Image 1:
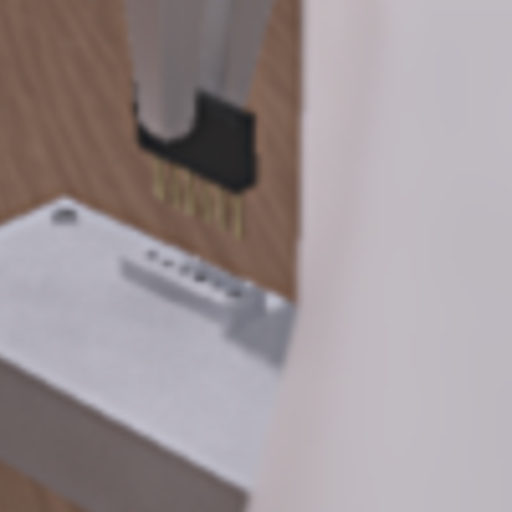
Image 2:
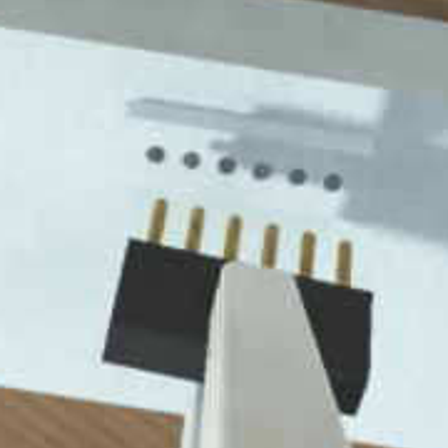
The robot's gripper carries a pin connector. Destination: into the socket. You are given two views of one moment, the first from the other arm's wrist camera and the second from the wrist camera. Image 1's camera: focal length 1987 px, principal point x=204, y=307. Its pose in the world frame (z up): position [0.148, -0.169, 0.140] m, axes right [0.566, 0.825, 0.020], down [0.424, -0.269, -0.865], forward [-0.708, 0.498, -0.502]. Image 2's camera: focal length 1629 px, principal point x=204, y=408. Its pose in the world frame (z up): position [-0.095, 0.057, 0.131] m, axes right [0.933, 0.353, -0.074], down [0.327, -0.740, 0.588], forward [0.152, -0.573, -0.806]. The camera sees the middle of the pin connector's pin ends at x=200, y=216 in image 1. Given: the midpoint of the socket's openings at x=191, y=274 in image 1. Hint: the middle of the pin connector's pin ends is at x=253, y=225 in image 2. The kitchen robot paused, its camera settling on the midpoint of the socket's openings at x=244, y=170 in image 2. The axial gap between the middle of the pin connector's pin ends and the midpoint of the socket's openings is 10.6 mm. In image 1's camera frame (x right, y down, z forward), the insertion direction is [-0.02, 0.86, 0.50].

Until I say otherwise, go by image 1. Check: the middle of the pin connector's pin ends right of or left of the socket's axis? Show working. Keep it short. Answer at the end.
Leading end at x=200, y=216, socket at x=191, y=274
Gap along the axis ≈ 10.6 mm
Pushed straight in, it lands at x=199, y=277
Its miss has a component of 7.2 px right
Scale that way ≈ 6.41 px/mm
Offset = 7.2 / 6.41 = 1.1 mm
So: right
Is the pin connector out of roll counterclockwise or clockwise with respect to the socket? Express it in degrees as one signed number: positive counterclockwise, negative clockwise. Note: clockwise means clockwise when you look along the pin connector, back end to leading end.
-4
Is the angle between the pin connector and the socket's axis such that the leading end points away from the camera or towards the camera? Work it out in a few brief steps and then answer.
Leading end at x=200, y=216
10 mm back along its center line: x=196, y=159
If it were straight, that would be at x=201, y=157
The difference has a component of 2.0 px towards the camera
At about 2.91 px/mm, that's 2.0 / 2.91 = 0.7 mm
Its back end leans asin(0.7 / 10) = 4° that way, so its leading end points away from the camera
So: away
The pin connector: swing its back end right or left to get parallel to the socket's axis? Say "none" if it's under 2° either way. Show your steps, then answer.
Leading end at x=200, y=216
10 mm back along its center line: x=196, y=159
If it were straight, that would be at x=201, y=157
The difference has a component of 5.1 px left
At about 6.65 px/mm, that's 5.1 / 6.65 = 0.8 mm
Its back end leans asin(0.8 / 10) = 5° that way, so its leading end points right
So: right
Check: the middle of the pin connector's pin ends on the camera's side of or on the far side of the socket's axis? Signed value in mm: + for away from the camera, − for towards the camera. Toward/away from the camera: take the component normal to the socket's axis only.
-0.9
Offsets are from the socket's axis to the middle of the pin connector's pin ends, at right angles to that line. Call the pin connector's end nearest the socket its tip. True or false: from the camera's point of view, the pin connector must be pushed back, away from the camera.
True
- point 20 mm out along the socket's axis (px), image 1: x=194, y=158
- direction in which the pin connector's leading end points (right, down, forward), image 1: [0.06, 0.83, 0.56]
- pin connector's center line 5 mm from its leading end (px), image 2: x=249, y=257
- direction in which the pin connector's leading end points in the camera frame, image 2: [0.10, -0.66, 0.74]
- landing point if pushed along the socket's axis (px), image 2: x=259, y=171
